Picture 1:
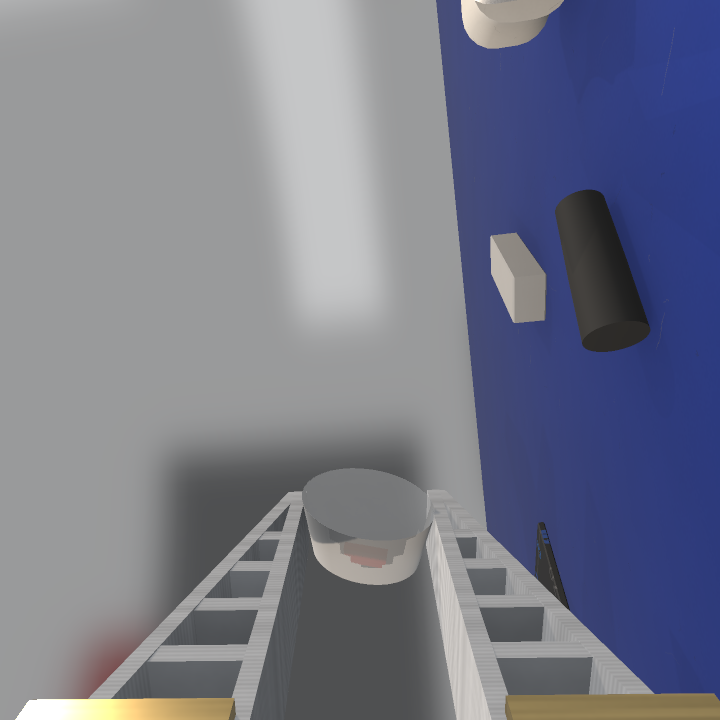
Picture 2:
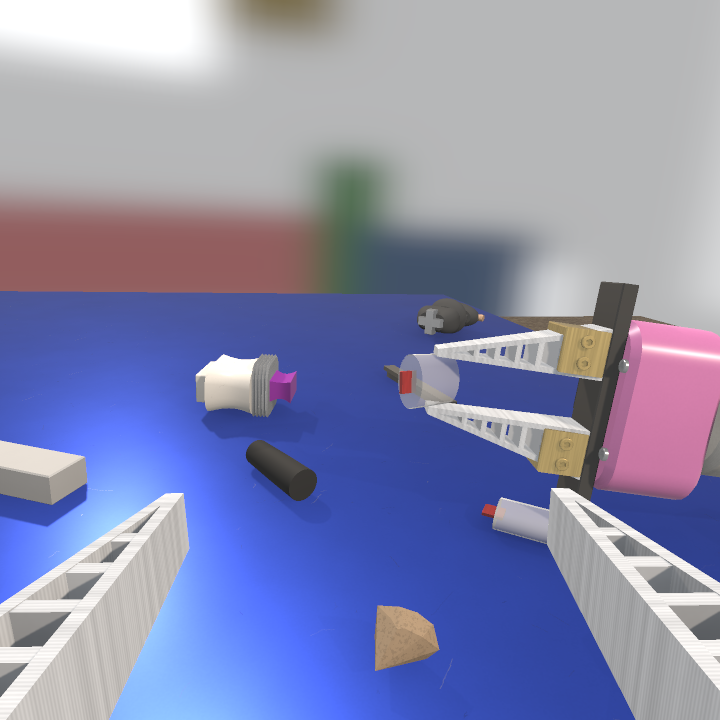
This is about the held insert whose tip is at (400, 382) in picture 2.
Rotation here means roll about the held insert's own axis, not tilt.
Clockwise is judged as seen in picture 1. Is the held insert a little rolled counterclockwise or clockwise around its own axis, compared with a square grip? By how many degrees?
10° clockwise

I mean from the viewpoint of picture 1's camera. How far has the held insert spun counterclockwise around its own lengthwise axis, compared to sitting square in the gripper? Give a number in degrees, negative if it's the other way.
-10

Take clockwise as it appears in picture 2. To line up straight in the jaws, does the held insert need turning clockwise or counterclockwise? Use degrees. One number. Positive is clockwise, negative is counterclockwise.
10

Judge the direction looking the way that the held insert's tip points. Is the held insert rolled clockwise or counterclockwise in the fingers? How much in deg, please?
10° clockwise
